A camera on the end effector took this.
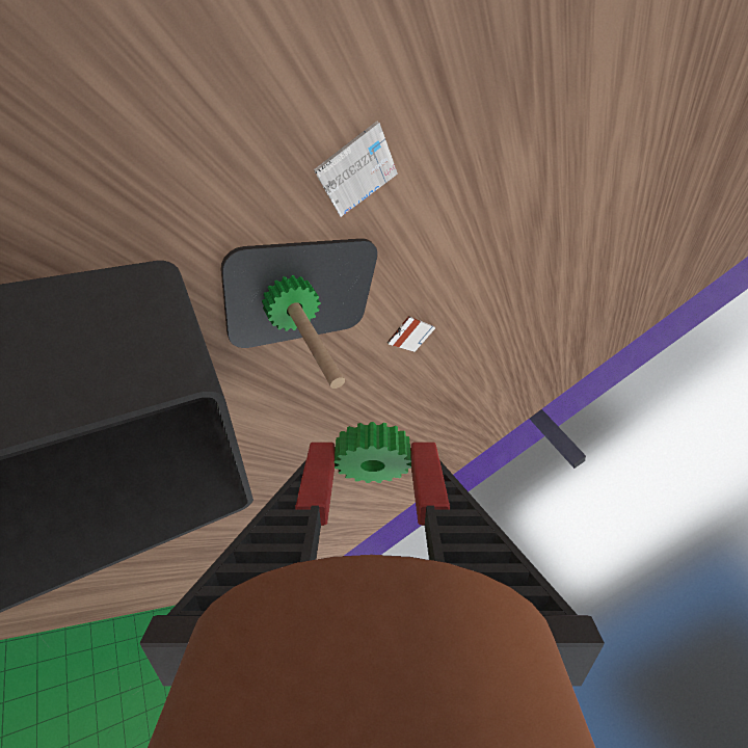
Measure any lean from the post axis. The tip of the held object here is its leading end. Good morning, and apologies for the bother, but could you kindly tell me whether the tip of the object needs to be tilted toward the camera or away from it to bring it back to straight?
Toward

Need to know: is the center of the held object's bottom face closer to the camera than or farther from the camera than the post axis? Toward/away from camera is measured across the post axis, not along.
closer

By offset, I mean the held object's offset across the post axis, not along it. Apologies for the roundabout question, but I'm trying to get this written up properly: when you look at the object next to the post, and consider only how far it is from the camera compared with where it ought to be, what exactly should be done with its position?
Move it farther from the camera

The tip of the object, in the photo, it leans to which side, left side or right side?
right
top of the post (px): (337, 383)
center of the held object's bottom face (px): (372, 442)
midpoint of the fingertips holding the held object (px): (372, 451)
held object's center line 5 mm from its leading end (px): (372, 454)
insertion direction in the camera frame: [-0.47, -0.70, 0.53]
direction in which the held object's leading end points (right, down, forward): [0.00, -0.75, 0.66]

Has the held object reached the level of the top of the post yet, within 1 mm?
no
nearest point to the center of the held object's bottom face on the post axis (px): (375, 447)
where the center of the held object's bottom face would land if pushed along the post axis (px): (334, 377)
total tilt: 28 deg
